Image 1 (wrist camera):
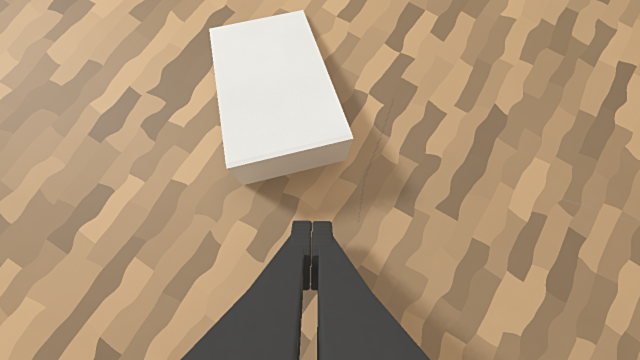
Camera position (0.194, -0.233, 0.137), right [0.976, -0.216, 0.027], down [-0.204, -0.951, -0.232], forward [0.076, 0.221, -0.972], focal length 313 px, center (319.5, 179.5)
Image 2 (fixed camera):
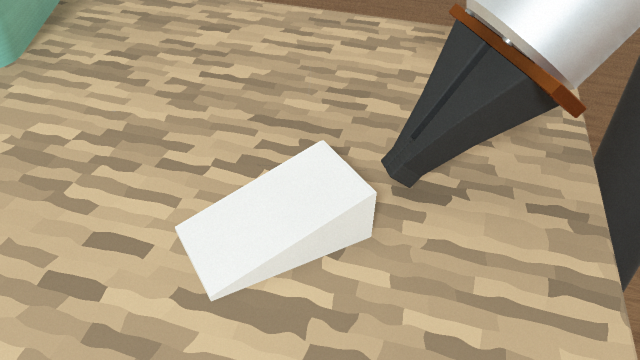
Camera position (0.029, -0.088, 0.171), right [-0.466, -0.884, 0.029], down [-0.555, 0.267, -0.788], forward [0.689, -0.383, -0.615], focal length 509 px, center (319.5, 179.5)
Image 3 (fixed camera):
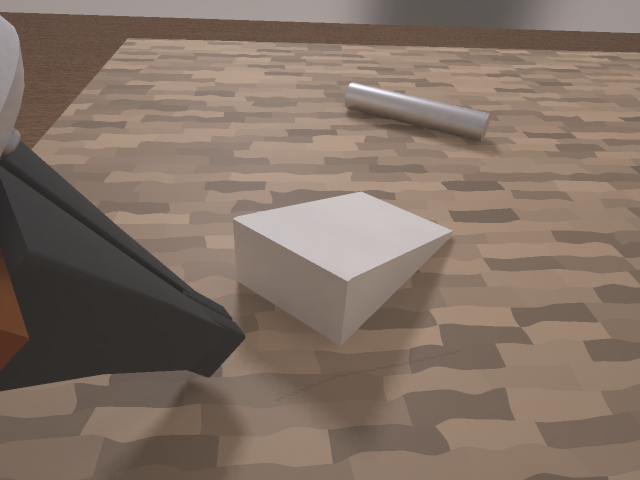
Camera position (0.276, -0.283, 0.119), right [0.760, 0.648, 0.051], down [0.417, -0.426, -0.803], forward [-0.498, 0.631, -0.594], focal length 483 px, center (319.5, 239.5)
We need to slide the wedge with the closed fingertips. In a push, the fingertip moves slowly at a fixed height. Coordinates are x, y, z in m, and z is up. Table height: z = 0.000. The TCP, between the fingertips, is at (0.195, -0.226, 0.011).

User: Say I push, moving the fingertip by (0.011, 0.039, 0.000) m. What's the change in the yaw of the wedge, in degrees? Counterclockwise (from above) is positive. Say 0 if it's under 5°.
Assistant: 9

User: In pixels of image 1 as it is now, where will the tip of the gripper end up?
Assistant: (316, 142)

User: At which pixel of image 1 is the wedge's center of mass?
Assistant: (278, 104)

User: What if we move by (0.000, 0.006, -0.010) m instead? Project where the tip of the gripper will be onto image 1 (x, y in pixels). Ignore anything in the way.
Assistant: (308, 224)

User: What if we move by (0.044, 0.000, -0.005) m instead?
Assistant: (413, 215)
